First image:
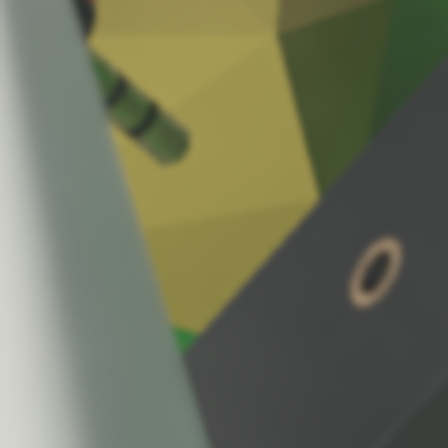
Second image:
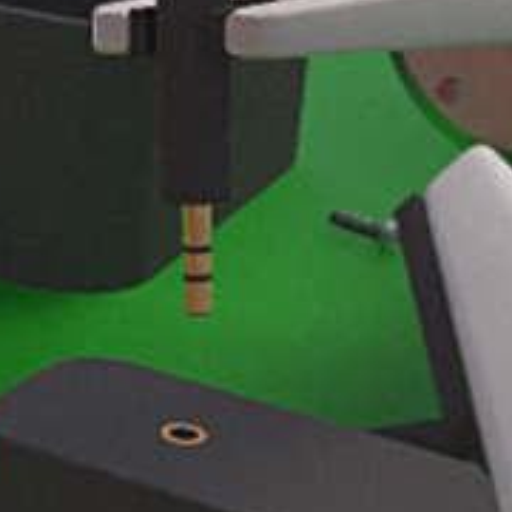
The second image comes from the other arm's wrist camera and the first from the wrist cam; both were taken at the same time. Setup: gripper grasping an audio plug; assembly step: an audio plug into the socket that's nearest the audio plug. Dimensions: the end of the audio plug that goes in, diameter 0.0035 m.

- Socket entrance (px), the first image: [376, 272]
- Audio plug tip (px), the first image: [178, 151]
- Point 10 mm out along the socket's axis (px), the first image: [273, 206]
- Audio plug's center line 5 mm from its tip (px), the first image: [135, 113]
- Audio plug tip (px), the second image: [198, 314]
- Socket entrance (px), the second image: [183, 434]
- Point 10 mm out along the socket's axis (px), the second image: [191, 361]
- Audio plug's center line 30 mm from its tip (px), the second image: [194, 65]
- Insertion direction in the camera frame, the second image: [-0.10, 0.92, 0.39]
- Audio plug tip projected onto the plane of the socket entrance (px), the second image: [184, 444]
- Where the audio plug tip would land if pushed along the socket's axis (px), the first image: [358, 265]
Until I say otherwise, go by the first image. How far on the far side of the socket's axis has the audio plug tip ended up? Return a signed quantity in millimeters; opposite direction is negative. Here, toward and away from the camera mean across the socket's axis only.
3
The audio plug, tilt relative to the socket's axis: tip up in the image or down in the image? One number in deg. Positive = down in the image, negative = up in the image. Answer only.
7.0
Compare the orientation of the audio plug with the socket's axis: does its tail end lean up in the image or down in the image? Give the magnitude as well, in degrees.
Up, 7.0°
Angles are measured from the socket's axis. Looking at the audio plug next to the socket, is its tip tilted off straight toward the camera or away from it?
Its tip is tilted off away from the camera.
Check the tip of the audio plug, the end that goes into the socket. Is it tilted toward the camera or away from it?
Away from it
